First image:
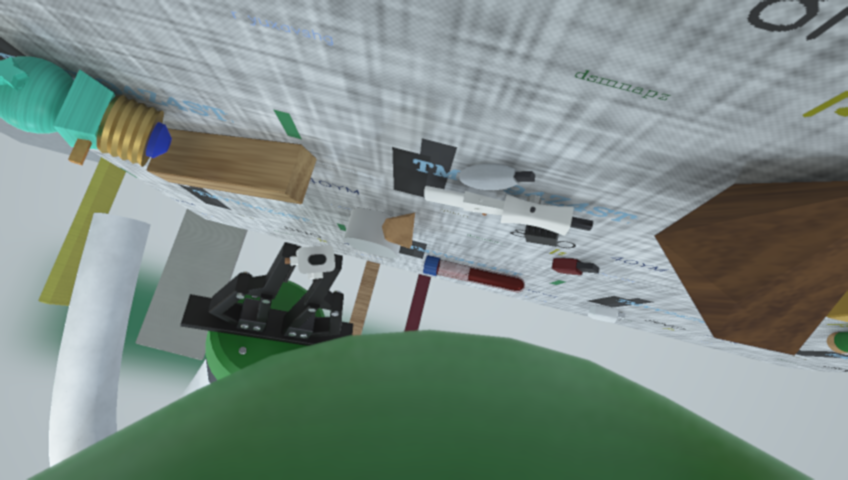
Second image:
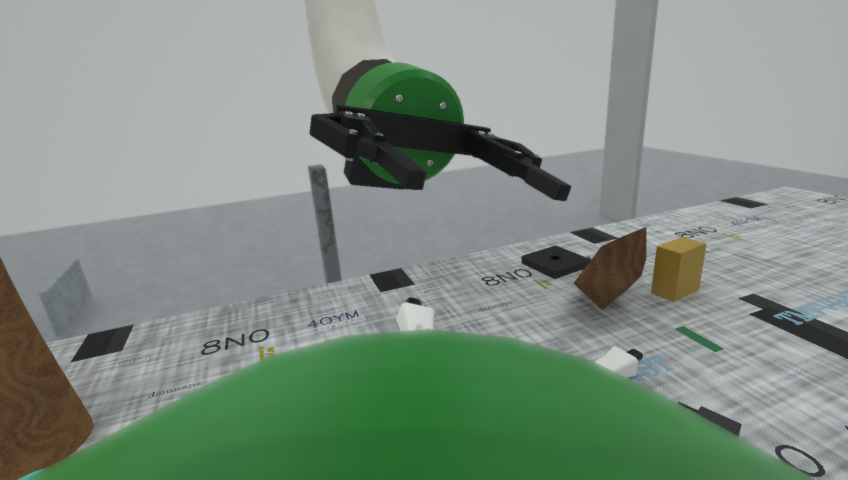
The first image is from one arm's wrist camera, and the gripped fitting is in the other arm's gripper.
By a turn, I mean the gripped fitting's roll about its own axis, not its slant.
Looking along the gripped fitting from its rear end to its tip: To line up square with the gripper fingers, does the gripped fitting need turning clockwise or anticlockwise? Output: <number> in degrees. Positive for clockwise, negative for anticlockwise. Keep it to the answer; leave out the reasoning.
-19
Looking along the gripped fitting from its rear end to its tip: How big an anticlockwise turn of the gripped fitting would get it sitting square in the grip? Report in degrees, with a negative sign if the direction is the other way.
+19
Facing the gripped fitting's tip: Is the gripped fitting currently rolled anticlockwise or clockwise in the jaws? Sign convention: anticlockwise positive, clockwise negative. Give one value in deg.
+19
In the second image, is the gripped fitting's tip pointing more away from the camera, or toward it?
Away
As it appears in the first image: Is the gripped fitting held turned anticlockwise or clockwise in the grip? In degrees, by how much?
19° anticlockwise
